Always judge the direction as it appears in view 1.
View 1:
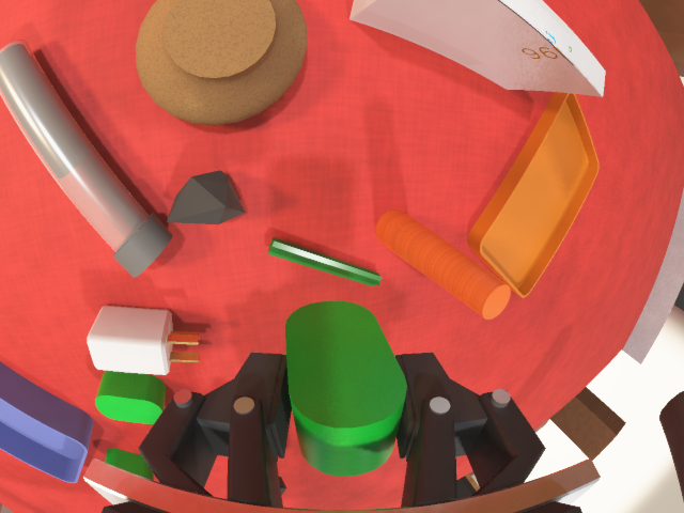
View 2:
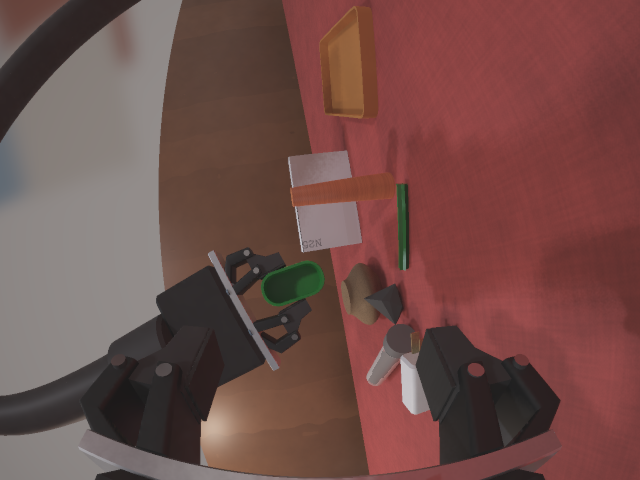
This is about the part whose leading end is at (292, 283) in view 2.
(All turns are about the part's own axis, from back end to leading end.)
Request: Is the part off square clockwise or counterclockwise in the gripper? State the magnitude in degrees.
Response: 11° counterclockwise

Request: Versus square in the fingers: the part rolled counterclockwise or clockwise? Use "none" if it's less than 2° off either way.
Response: Counterclockwise
